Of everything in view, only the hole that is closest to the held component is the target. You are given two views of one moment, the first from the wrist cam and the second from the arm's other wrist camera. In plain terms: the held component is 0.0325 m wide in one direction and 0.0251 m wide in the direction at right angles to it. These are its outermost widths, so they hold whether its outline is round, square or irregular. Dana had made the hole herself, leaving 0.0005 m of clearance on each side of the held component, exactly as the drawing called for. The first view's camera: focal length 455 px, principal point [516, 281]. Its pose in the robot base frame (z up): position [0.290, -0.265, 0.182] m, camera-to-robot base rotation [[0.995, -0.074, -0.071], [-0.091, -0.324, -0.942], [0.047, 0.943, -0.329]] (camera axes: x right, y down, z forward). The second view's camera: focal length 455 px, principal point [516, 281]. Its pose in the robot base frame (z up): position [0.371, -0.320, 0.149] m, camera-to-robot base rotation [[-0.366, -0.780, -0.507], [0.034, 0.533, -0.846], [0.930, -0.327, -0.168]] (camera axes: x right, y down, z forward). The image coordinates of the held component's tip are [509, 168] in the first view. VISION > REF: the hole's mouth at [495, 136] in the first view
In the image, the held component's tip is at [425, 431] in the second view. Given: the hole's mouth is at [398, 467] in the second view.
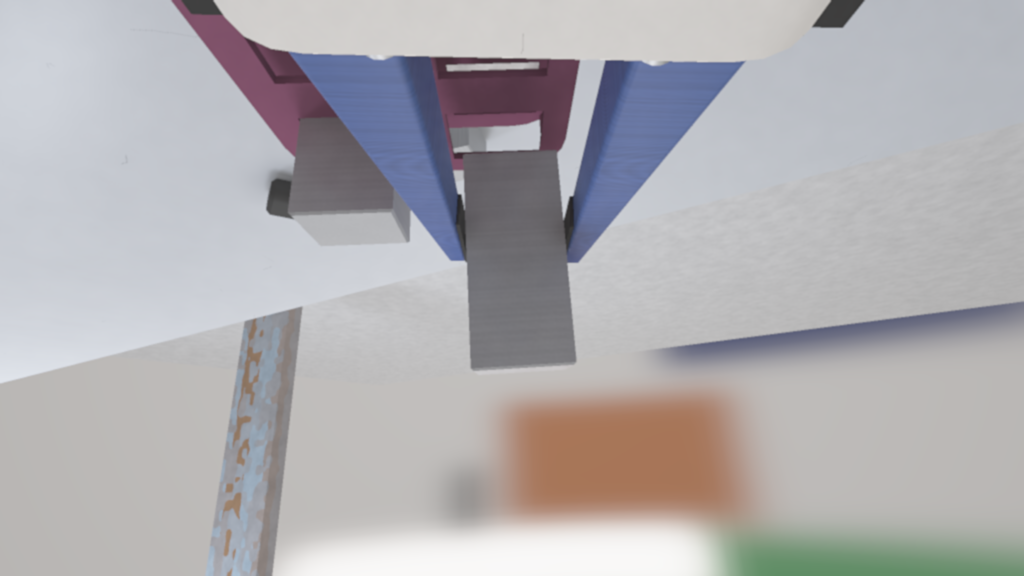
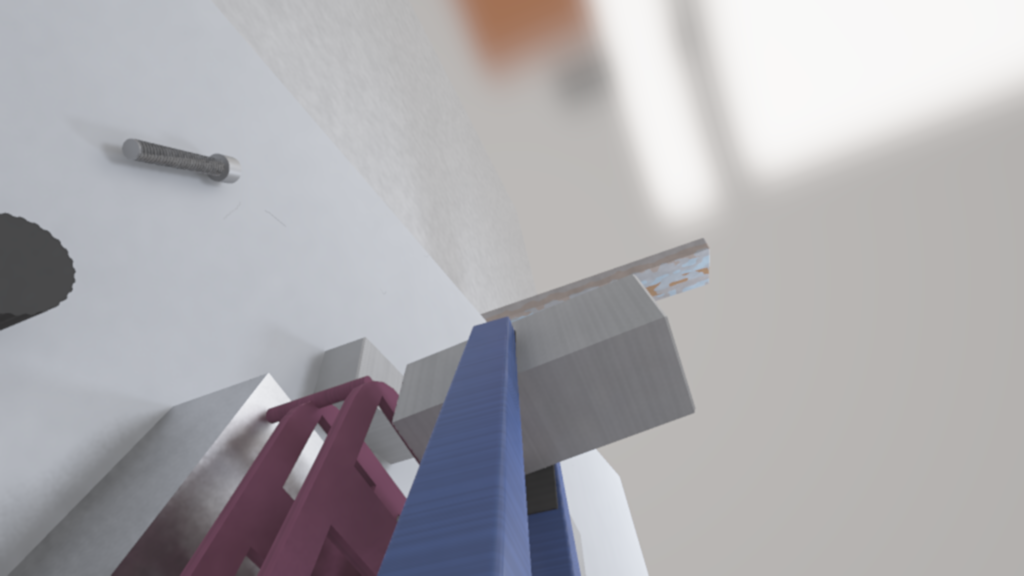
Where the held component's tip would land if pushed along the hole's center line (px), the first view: [508, 146]
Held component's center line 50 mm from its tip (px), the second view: [584, 370]

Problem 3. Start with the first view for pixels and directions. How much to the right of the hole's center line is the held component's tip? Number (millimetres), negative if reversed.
4.7

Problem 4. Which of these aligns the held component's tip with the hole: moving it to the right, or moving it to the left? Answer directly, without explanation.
Left
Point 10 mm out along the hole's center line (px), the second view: [429, 458]
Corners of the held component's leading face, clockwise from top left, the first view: [465, 154], [554, 149], [548, 181], [470, 184]
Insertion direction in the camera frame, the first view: [-0.05, -0.94, 0.33]

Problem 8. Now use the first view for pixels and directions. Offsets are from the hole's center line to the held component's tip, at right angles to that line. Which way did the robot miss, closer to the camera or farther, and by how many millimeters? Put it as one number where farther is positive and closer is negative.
+6.1 mm

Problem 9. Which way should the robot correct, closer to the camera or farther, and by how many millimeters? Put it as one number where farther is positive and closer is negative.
-6.1 mm
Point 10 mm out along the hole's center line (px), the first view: [496, 160]
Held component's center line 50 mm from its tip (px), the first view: [518, 300]
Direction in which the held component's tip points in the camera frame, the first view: [-0.06, -0.97, 0.25]

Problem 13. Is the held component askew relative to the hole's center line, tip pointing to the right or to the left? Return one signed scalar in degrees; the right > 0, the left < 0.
-1

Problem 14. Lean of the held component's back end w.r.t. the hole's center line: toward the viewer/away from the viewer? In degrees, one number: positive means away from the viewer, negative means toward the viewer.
5
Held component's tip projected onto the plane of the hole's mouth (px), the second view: [395, 440]
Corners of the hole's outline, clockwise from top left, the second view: [382, 395], [432, 469], [416, 545], [354, 466]
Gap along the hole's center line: 9.7 mm

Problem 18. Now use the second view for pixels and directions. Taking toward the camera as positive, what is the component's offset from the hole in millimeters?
-1.4 mm

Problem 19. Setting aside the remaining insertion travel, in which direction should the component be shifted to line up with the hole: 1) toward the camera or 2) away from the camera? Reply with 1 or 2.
1
